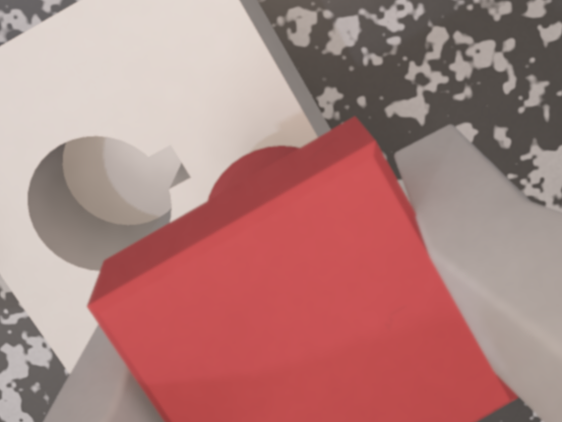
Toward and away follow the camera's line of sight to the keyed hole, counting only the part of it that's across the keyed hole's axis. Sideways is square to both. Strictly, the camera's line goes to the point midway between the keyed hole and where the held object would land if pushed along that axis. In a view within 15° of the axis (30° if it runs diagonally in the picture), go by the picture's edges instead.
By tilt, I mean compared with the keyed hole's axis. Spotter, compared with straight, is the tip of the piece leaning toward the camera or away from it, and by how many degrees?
Away from the camera, 6°
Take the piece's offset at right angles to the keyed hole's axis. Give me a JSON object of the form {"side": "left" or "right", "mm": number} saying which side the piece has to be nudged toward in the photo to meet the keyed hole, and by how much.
{"side": "left", "mm": 27.8}
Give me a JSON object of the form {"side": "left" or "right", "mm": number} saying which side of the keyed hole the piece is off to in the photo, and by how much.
{"side": "right", "mm": 27.8}
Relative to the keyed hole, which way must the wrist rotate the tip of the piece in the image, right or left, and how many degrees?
Right, 4 degrees
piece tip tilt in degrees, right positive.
-4
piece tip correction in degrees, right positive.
4
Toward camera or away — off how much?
11.5 mm toward the camera.
